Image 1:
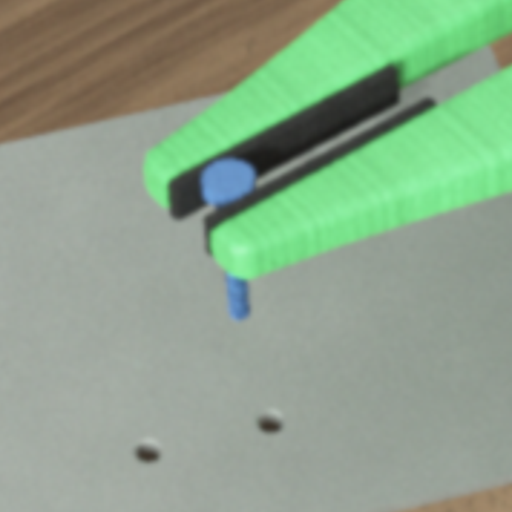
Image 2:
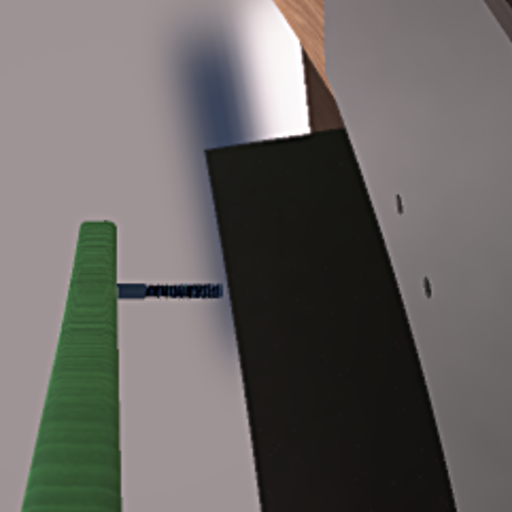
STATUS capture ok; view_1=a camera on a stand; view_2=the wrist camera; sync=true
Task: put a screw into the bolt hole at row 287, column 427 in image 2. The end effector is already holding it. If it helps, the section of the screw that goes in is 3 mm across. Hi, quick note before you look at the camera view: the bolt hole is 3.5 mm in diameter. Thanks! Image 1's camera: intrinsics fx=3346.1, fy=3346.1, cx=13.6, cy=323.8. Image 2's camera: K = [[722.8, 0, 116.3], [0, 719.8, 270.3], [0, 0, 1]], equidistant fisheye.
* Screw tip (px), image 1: (239, 313)
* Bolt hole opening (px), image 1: (270, 421)
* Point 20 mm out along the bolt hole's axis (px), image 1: (280, 348)
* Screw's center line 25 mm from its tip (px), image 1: (229, 186)
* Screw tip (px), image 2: (221, 291)
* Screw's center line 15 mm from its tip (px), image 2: (140, 291)
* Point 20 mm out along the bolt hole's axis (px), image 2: (320, 306)
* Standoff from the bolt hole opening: 37 mm
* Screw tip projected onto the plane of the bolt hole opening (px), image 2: (413, 259)
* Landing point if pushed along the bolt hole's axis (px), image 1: (224, 449)
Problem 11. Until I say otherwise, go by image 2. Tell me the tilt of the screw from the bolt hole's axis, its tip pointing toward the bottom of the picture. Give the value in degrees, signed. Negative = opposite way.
9
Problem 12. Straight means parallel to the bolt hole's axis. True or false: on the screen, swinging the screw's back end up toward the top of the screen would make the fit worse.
True
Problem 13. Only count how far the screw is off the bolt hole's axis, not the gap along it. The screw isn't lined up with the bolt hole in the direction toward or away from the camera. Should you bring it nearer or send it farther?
Nearer
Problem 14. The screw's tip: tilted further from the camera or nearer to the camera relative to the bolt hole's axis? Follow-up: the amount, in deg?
Further, 8°
